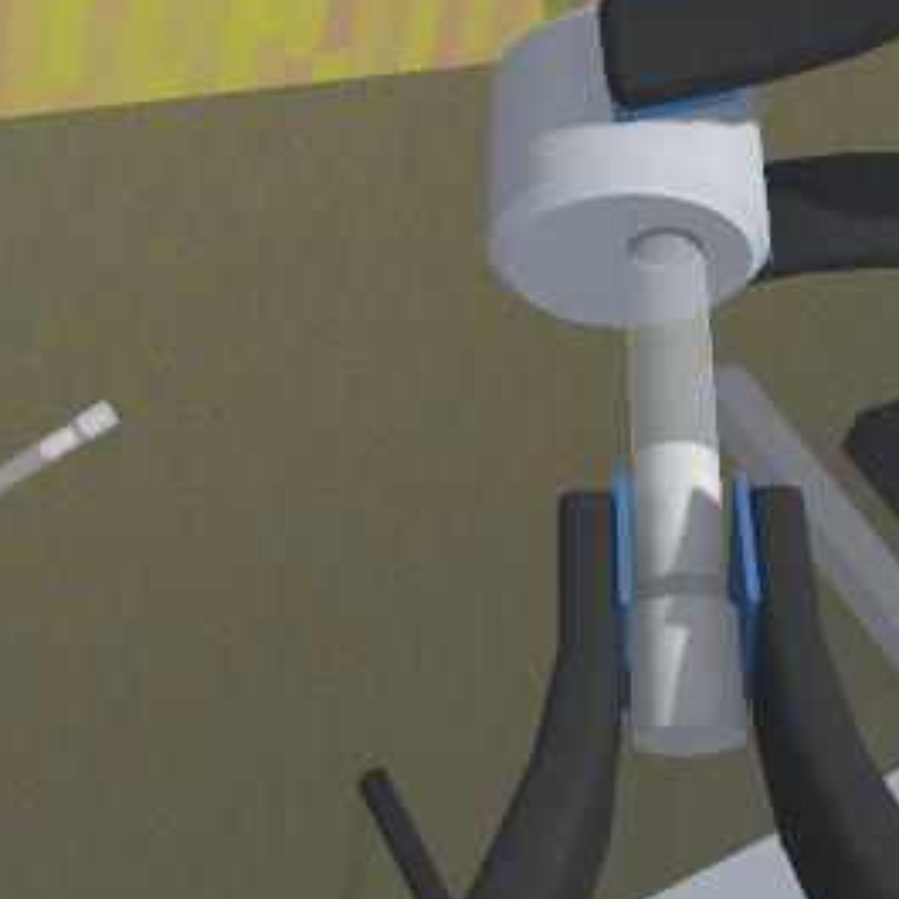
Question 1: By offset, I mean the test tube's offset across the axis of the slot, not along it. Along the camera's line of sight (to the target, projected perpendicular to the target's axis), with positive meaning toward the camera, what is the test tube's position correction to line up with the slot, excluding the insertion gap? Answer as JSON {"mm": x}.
{"mm": -15.5}
